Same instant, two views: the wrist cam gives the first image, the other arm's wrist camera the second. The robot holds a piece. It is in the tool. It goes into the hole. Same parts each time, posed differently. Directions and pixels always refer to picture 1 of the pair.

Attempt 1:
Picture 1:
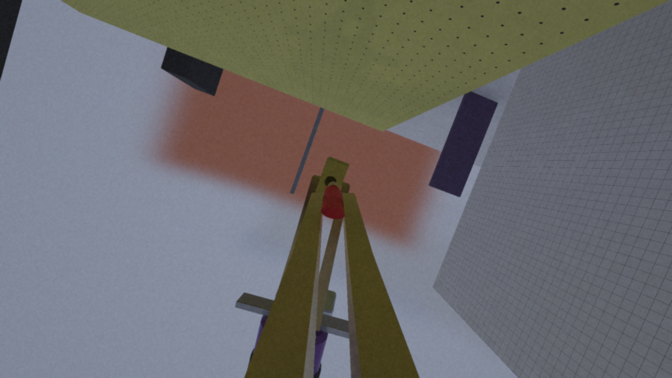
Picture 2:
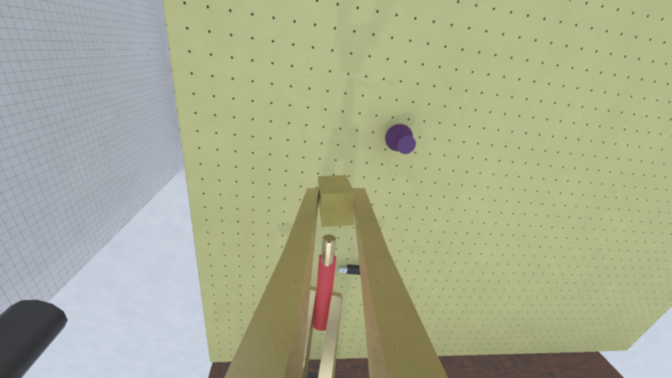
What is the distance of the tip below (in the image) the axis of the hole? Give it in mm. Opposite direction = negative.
+1.3
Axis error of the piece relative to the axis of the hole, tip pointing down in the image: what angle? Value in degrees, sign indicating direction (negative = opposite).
+1
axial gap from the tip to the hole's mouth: 15.0 mm

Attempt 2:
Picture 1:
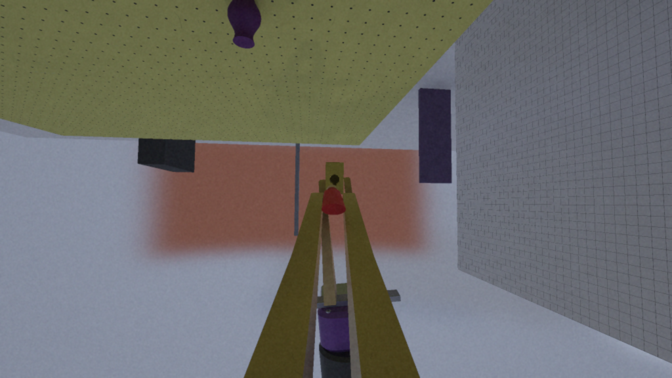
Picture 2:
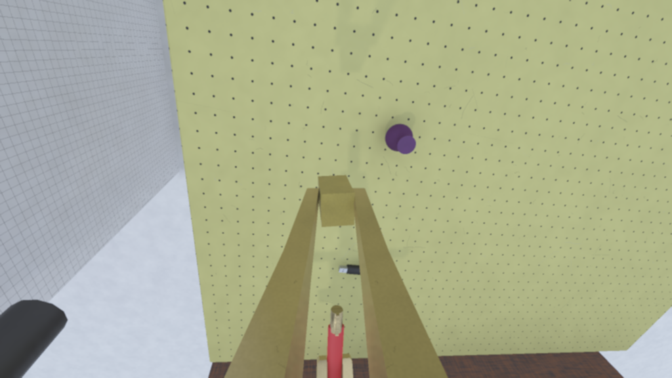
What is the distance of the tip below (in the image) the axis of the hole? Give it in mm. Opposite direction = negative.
+4.9
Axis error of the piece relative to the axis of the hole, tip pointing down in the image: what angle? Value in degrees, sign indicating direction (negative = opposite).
-2
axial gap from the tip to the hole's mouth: 65.1 mm

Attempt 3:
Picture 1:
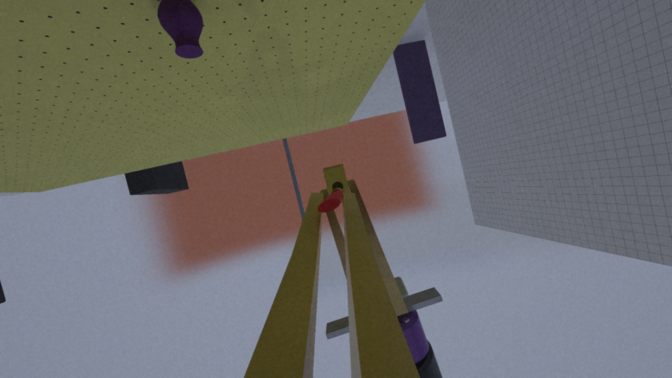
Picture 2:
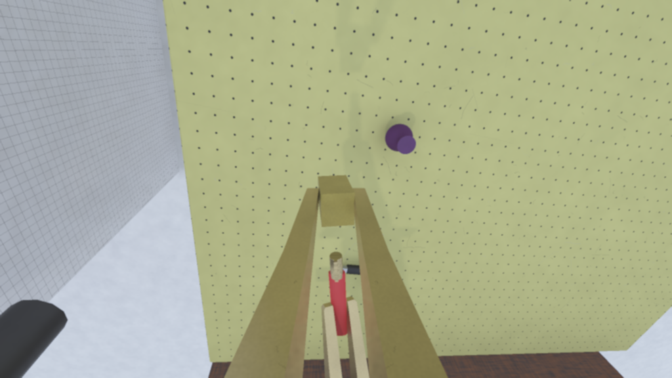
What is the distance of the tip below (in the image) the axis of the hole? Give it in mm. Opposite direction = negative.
+0.2
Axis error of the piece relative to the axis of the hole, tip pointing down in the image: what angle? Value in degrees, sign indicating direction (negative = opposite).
+6
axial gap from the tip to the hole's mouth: 27.7 mm

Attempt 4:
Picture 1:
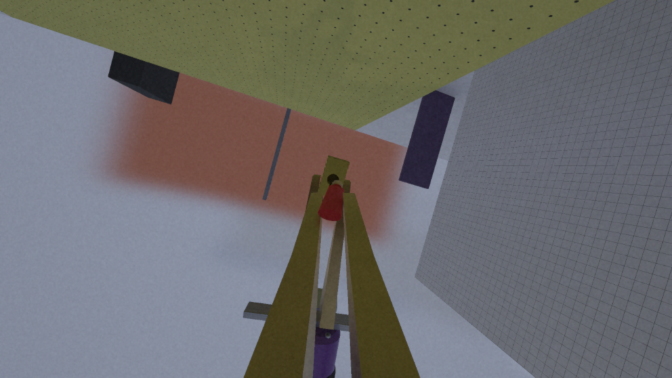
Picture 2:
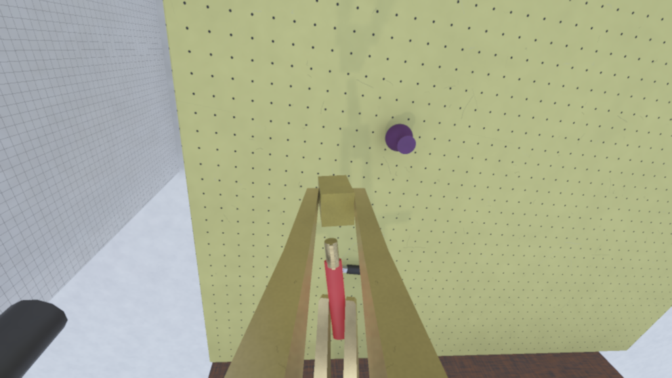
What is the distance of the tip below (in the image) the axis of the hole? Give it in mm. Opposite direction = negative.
+1.7
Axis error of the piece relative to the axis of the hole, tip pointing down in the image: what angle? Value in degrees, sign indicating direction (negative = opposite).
-1
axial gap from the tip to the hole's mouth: 16.6 mm

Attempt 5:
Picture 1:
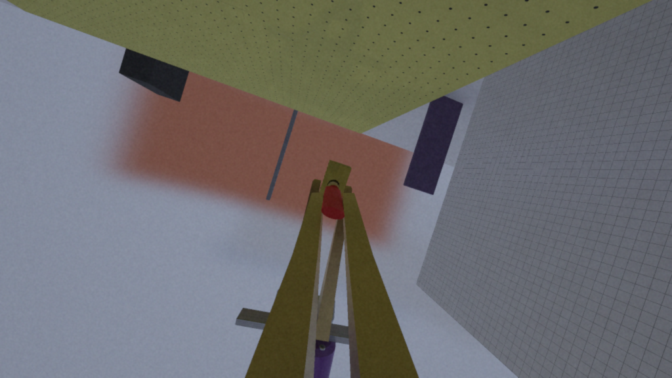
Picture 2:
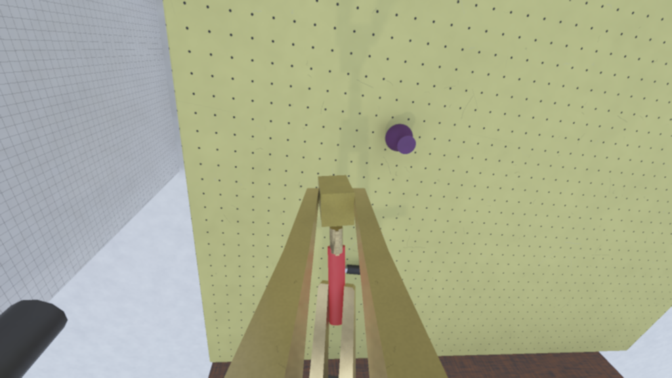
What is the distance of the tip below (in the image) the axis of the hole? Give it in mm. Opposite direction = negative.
-0.3
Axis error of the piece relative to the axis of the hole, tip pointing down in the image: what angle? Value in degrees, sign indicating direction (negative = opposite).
0
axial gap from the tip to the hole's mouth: 8.0 mm

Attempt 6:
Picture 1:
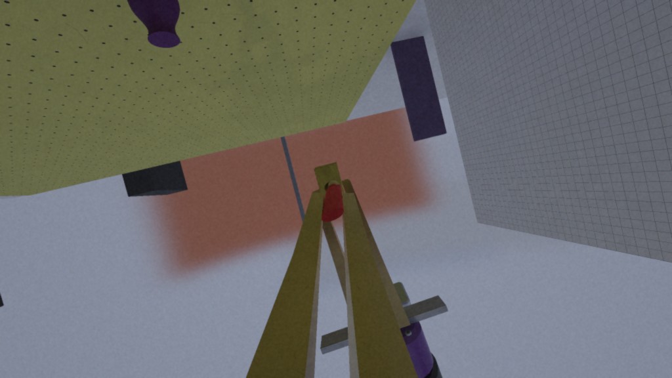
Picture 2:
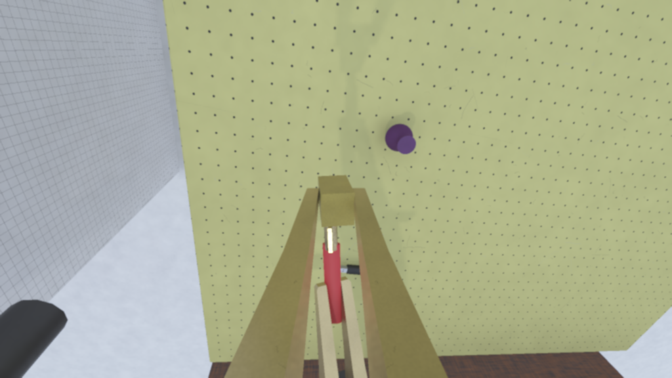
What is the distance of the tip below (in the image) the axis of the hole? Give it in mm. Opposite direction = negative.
-2.7
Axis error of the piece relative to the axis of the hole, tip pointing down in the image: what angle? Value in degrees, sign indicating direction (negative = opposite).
-1
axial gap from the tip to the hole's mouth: 6.8 mm
